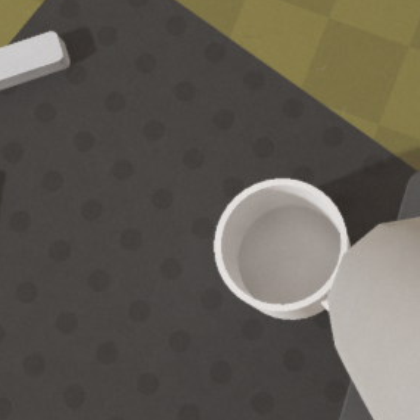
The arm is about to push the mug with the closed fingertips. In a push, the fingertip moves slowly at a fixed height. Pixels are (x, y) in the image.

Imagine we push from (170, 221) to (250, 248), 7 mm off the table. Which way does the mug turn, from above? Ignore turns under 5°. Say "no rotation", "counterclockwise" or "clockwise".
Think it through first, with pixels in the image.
In the image, it goes mostly right.
The center of mass is at (294, 260). Projected to the push's height, it's at (298, 265).
The push's line passes through the center of mass.
Pushing right, through the center of mass, slides it with almost no turn.
Answer: no rotation
